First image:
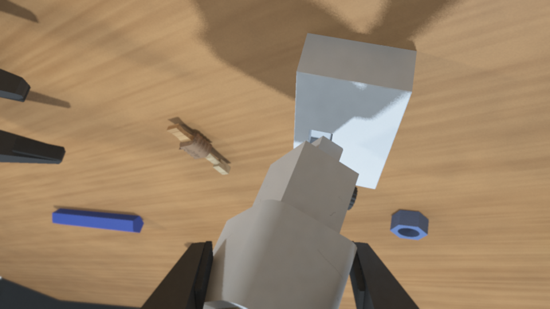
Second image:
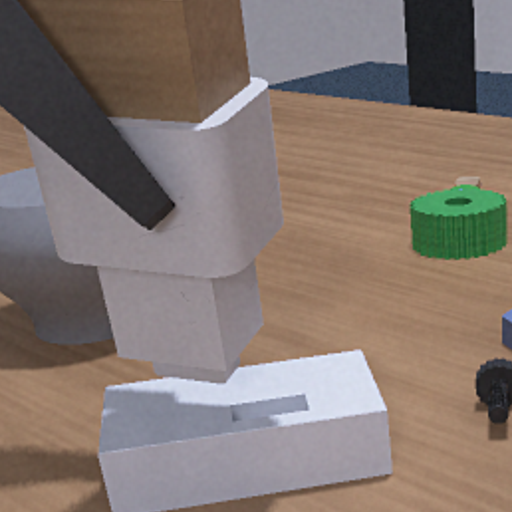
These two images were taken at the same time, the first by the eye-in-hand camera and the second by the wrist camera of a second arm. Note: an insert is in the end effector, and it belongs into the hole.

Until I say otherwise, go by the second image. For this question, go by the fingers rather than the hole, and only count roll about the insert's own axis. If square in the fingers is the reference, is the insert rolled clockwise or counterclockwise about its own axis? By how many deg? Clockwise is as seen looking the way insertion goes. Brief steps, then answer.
Across its tip, its midline runs from (165, 366) to (231, 375)
Square in the fingers, that would run from (161, 375) to (234, 365)
So it's rolled about 28° clockwise
Final answer: Clockwise, 28°

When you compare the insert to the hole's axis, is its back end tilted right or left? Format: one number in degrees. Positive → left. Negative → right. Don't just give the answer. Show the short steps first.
Tip at (198, 370)
50 mm back along its center line: (164, 188)
If it were straight, that would be at (162, 180)
The difference has a component of 1.0 px right
At about 4.32 px/mm, that's 1.0 / 4.32 = 0.2 mm
Its back end leans asin(0.2 / 50) = 0° that way
Final answer: 0

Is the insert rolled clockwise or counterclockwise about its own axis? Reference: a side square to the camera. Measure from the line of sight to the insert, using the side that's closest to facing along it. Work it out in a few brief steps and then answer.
Across its tip, its midline runs from (165, 366) to (231, 375)
Square to the camera, that would run from (161, 376) to (234, 364)
So it's rolled about 31° clockwise
Final answer: Clockwise

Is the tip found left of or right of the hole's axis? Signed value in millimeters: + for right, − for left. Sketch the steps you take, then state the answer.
Tip at (198, 370), hole at (269, 407)
Gap along the axis ≈ 12.9 mm
Pushed straight in, it lands at (206, 414)
Its miss has a component of 63.2 px left
Scale that way ≈ 3.75 px/mm
Offset = 63.2 / 3.75 = 16.9 mm
Final answer: -16.9

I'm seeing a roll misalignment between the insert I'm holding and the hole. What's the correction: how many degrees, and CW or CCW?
28° CCW

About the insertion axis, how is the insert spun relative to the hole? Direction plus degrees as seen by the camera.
CW 28°

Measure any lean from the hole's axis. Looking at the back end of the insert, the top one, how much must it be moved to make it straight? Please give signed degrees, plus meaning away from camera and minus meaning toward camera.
+7°
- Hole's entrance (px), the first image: (319, 144)
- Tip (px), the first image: (320, 149)
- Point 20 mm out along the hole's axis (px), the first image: (310, 184)
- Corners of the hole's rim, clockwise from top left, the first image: (309, 129), (332, 133), (328, 158), (306, 154)
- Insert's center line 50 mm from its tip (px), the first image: (274, 266)
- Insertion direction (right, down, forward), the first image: [0.23, -0.84, 0.50]
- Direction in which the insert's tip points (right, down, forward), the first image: [0.35, -0.81, 0.47]
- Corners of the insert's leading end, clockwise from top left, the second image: (173, 357), (238, 365), (224, 384), (157, 375)
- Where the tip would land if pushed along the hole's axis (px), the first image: (326, 123)

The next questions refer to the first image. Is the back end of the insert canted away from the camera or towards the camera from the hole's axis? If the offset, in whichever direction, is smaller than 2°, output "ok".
ok

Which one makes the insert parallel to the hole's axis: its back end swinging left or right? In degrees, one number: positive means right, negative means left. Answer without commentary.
7

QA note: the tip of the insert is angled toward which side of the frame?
Right

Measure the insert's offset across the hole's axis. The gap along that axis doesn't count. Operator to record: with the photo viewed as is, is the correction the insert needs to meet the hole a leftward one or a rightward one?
Leftward

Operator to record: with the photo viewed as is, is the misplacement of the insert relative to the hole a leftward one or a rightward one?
Rightward
